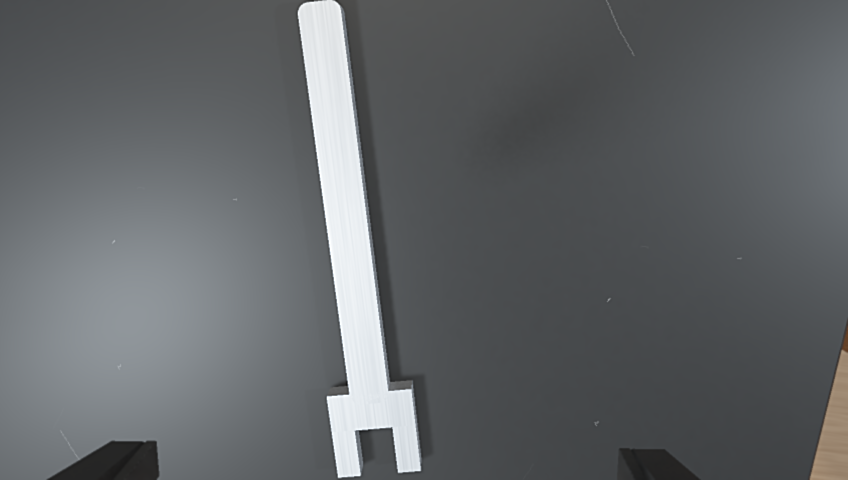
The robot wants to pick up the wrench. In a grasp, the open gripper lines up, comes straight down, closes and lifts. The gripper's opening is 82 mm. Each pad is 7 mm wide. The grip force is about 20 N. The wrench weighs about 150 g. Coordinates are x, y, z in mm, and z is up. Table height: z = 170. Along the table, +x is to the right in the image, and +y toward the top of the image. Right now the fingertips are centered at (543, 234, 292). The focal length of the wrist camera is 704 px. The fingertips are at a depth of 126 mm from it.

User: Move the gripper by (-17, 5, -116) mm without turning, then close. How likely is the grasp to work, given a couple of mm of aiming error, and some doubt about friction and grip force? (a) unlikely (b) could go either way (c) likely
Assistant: b

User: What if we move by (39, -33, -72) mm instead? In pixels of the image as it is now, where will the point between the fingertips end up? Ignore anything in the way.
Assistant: (543, 441)

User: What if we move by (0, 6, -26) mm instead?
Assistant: (395, 374)
